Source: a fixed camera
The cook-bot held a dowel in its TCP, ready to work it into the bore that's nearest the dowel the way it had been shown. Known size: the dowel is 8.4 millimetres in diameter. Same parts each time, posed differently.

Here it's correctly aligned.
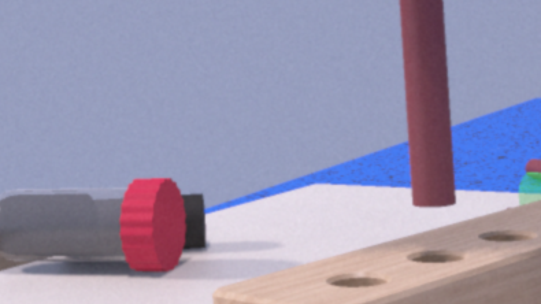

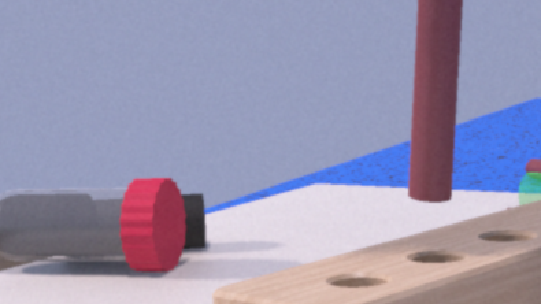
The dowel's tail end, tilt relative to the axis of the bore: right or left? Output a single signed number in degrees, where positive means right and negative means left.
7
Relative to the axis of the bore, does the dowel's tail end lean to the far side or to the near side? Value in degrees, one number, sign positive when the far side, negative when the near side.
-7
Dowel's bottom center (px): (429, 196)
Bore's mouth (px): (437, 256)
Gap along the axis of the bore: 11.8 mm

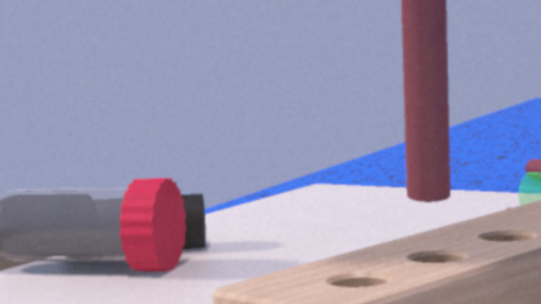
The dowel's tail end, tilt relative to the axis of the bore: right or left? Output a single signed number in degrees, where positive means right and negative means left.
2
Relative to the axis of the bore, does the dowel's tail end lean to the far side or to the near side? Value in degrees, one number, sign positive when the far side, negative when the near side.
-10
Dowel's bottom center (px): (428, 195)
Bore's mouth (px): (437, 256)
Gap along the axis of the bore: 12.5 mm
